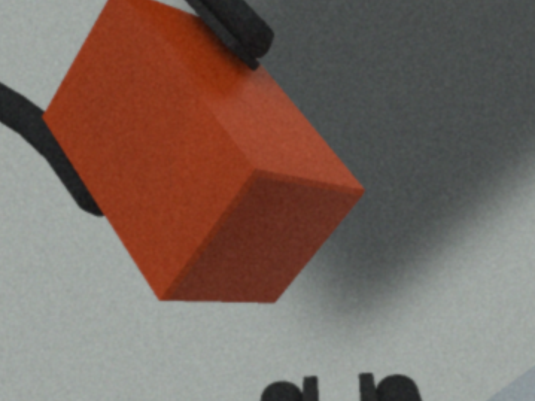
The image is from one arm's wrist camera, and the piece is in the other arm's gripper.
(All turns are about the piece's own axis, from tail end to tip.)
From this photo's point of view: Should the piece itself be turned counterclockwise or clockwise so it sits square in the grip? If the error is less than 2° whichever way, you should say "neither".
Clockwise
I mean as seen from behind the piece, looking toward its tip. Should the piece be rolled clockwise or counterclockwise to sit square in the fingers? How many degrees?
Counterclockwise, 17°
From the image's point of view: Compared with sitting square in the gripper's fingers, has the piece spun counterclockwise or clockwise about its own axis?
Counterclockwise
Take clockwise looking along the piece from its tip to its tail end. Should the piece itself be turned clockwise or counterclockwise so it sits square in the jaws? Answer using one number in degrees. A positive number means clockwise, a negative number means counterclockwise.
17
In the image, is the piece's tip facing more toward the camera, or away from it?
Toward
